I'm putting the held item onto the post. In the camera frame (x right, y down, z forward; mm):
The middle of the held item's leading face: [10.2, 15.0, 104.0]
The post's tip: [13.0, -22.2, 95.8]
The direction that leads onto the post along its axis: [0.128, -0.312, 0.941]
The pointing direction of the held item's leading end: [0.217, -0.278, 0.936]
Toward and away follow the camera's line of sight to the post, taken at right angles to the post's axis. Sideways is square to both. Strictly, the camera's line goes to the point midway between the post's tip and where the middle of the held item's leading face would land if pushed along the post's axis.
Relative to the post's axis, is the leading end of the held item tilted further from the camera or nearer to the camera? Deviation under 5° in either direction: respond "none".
none

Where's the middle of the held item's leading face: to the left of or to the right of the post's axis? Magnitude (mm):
1.2 mm left

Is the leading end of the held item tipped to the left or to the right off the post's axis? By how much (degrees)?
5° right

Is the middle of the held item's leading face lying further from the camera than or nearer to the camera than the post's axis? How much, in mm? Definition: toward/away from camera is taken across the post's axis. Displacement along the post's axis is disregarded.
38.0 mm further
